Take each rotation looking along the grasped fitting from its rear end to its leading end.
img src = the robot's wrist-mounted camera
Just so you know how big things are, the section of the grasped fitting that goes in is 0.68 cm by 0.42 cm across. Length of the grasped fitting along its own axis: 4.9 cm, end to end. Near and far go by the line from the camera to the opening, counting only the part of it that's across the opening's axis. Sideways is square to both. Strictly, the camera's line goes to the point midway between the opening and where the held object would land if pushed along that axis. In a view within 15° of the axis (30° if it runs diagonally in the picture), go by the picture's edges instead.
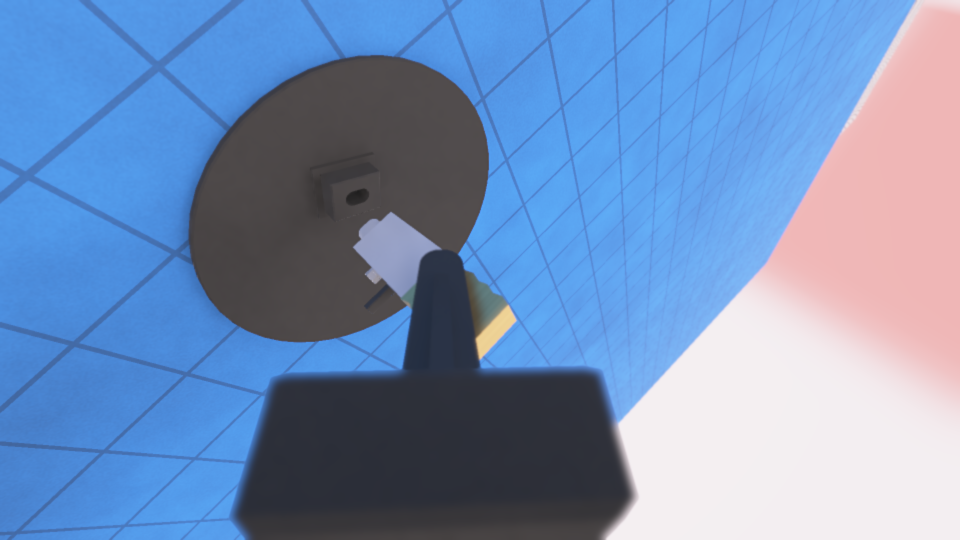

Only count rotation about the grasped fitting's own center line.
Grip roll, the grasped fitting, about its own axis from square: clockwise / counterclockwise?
Counterclockwise
